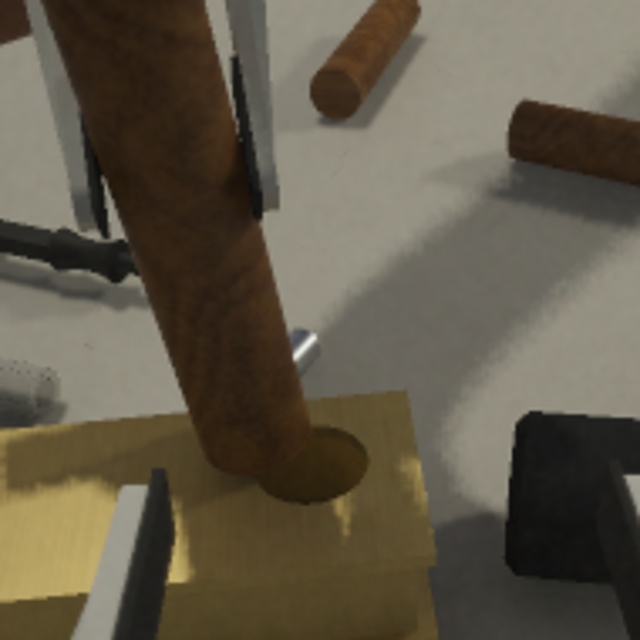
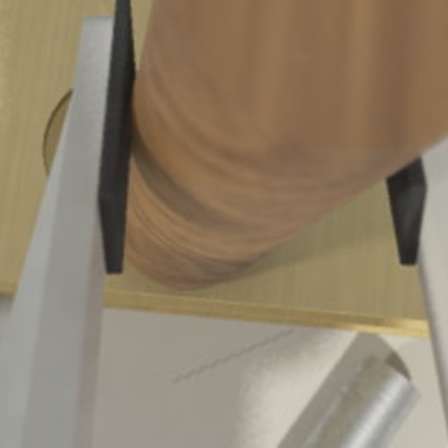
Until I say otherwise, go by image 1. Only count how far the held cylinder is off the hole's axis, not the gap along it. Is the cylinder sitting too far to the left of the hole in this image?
Yes
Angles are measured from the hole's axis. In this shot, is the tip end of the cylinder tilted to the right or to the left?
It's tilted to the right.
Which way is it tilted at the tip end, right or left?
right
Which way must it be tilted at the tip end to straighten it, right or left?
left
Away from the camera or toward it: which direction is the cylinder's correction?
Toward the camera.
